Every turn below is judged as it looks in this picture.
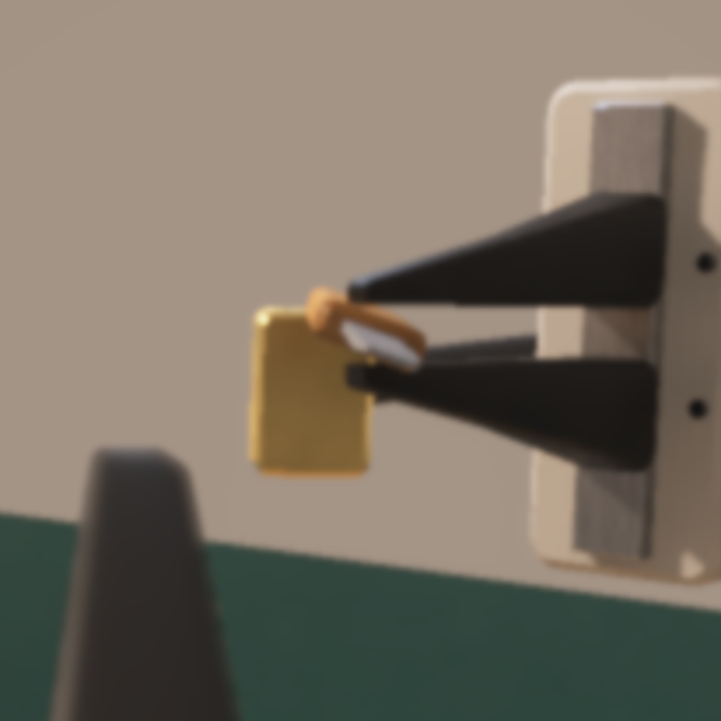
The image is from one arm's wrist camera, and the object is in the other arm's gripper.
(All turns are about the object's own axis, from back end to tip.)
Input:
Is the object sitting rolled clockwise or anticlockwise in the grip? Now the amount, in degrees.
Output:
18 deg clockwise

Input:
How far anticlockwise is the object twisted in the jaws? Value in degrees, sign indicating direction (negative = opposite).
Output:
-18
